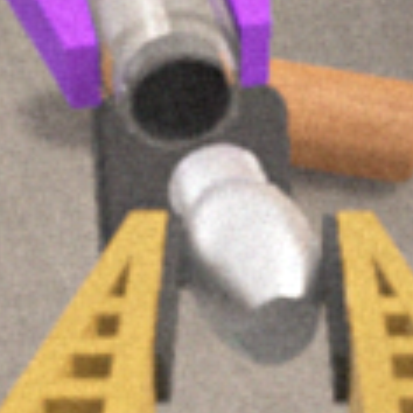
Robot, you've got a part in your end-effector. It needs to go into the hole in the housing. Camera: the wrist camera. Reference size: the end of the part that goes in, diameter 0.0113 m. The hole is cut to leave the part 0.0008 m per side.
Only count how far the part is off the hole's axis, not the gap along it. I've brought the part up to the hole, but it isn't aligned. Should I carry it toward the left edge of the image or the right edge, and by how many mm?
The left edge, 1 mm
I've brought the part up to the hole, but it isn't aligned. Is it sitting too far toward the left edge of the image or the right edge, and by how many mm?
The right edge, 1 mm
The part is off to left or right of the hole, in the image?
Right
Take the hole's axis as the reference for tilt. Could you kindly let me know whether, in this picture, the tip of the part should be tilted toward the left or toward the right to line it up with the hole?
The tip should be tilted toward the right.
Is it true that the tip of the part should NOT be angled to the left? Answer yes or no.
yes
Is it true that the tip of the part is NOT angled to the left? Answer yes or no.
no
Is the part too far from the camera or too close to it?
Too far from the camera, by 3 mm.
